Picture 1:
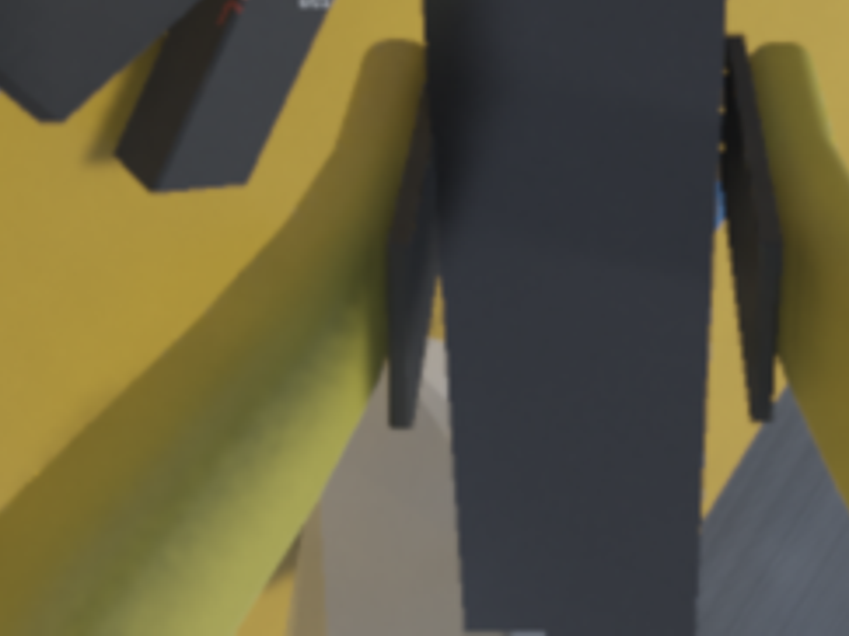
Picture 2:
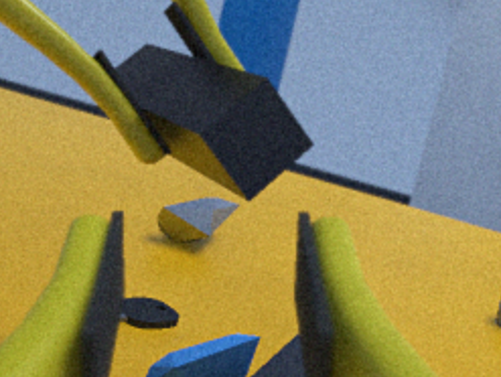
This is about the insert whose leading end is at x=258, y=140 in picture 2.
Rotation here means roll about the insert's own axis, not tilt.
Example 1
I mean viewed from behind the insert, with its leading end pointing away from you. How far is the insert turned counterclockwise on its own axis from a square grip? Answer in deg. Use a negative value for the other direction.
-5
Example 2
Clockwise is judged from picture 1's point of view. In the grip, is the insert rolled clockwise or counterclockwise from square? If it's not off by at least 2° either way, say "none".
clockwise
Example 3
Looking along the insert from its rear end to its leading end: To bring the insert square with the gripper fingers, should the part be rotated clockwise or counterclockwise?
counterclockwise
